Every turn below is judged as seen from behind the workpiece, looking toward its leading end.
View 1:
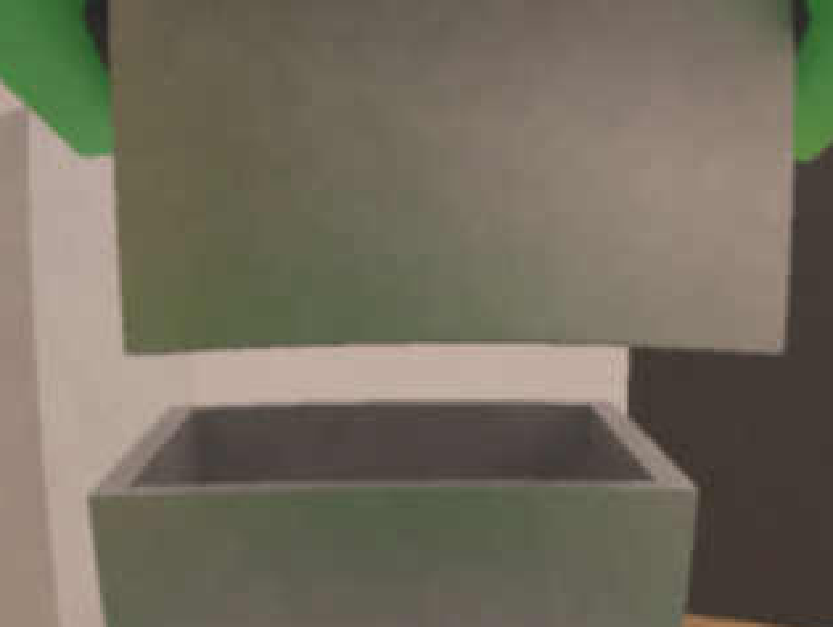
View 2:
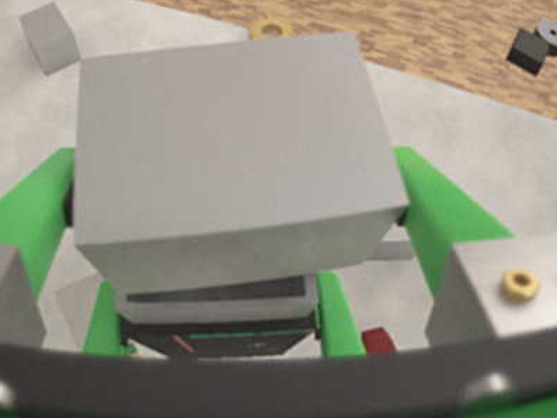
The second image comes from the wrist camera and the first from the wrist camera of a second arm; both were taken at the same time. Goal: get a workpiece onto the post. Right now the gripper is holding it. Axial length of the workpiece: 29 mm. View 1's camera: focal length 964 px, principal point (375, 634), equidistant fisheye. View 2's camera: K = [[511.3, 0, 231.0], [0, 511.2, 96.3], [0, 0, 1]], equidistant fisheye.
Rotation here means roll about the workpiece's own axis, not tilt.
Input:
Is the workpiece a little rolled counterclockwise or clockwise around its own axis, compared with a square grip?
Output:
counterclockwise

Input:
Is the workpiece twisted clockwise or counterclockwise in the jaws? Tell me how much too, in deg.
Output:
counterclockwise, 7.1°
